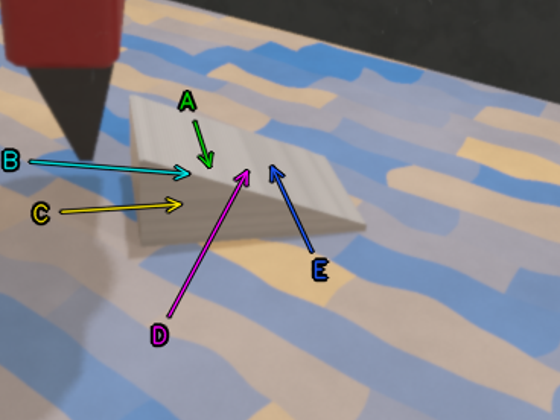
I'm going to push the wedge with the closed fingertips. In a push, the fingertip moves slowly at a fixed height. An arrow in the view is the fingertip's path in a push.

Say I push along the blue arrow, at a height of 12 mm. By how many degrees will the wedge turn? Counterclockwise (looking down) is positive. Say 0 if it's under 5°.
36
